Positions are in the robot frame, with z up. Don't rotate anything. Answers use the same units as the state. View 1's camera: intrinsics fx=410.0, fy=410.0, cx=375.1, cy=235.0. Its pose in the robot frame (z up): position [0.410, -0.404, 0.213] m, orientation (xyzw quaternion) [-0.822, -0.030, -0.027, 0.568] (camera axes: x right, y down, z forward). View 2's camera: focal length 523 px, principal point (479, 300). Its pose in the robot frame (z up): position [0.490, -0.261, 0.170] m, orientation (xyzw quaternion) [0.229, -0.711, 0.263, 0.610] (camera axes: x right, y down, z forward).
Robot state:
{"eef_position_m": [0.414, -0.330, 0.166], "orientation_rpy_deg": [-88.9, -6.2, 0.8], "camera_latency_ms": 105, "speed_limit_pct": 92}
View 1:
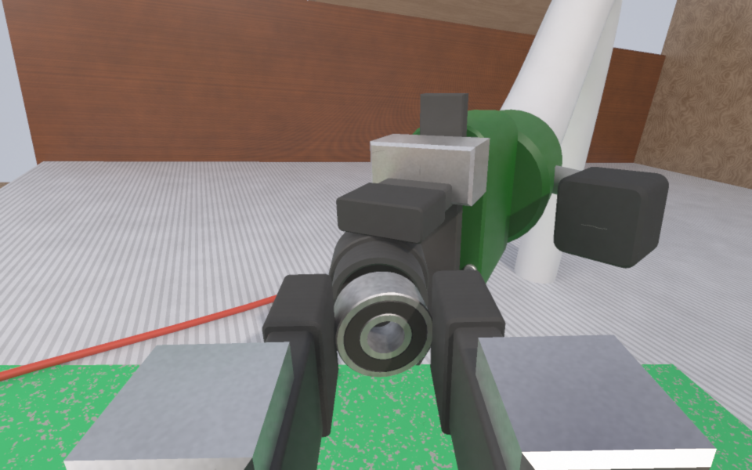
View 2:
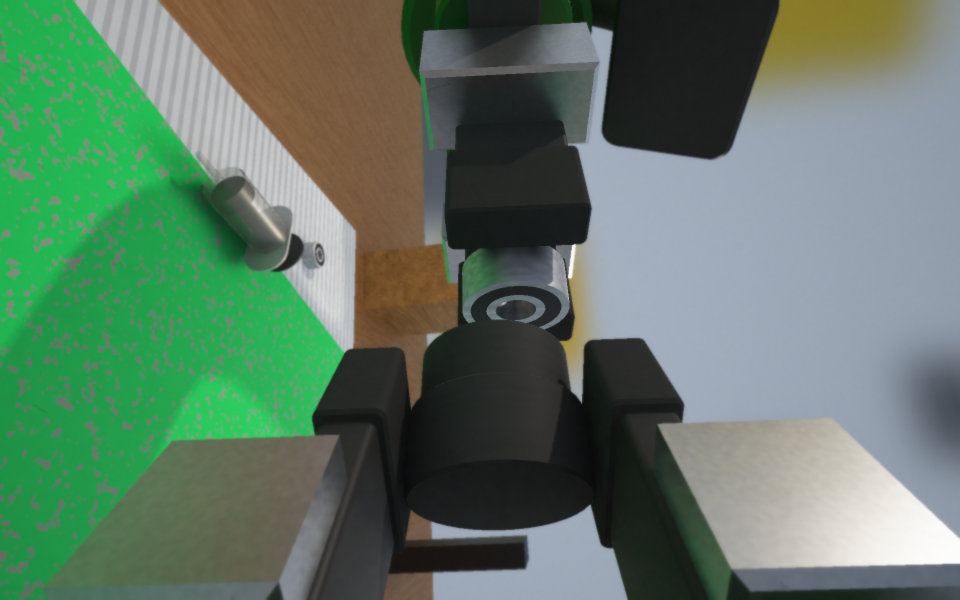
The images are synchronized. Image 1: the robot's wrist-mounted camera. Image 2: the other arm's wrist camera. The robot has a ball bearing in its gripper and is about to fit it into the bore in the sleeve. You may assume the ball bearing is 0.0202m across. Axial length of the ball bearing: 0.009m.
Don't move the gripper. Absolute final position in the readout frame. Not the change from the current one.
[0.414, -0.330, 0.166]
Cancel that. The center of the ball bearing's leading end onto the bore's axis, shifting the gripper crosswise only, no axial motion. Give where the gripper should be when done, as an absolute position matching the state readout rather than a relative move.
[0.414, -0.330, 0.162]
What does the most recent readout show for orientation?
[-88.9, -6.2, 0.8]
